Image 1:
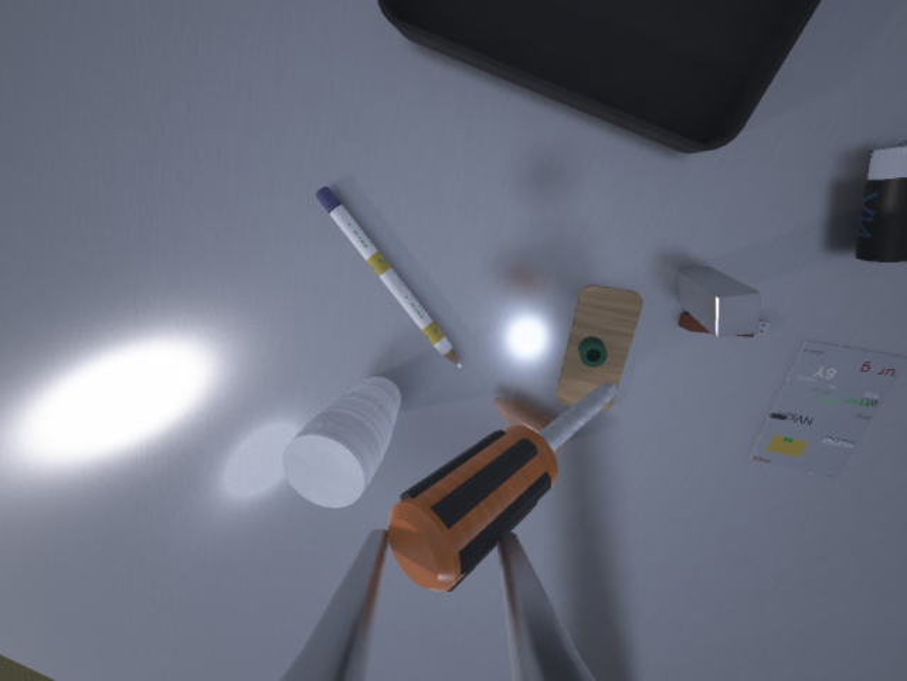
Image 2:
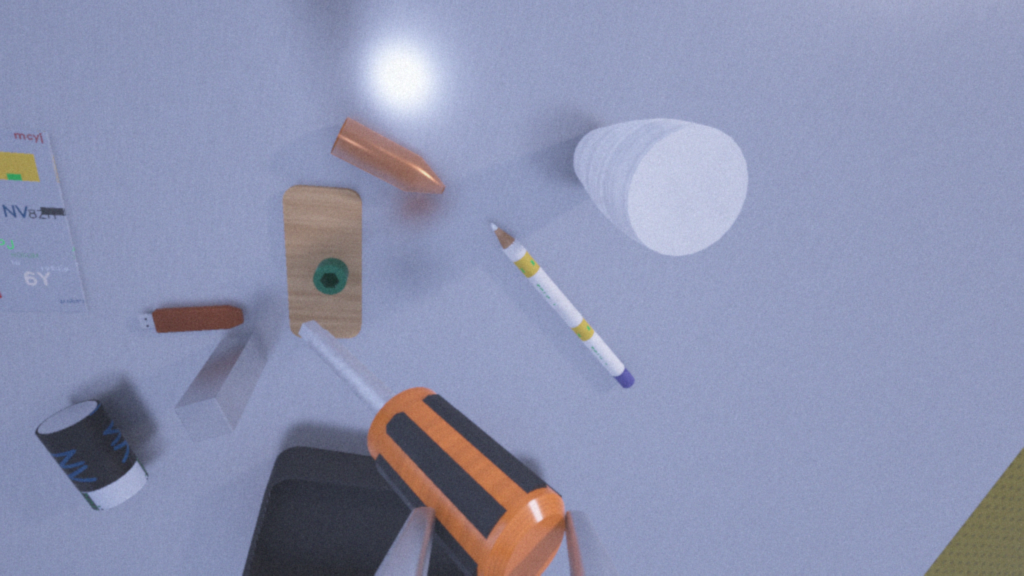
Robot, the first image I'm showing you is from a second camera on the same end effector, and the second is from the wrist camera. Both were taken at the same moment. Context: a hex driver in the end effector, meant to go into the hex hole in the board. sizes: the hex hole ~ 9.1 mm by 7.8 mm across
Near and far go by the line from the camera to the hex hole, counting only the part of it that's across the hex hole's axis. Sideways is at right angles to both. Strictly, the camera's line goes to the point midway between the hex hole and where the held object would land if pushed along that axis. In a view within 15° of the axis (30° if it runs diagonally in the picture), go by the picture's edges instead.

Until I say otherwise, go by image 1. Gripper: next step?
Swing the hex driver's back end 27° right and 14° farther from the camera, pivoting on its tip. Roll it 5° clockwise, as seen from its back end. Shift the hex driver 3 mm left and 1 mm farther from the camera. Then guide it straight in.
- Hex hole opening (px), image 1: [593, 355]
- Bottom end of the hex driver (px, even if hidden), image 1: [609, 389]
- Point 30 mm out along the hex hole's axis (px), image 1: [599, 378]
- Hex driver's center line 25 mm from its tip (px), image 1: [586, 408]
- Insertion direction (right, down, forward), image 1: [0.20, -0.36, 0.91]
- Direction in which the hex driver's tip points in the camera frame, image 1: [0.67, -0.24, 0.71]
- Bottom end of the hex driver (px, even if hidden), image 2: [309, 329]
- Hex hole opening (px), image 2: [329, 280]
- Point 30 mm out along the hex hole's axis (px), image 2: [320, 306]
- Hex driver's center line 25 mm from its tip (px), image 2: [335, 355]
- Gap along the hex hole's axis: 46 mm
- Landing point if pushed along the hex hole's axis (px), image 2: [325, 285]
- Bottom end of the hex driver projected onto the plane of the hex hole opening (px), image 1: [597, 352]
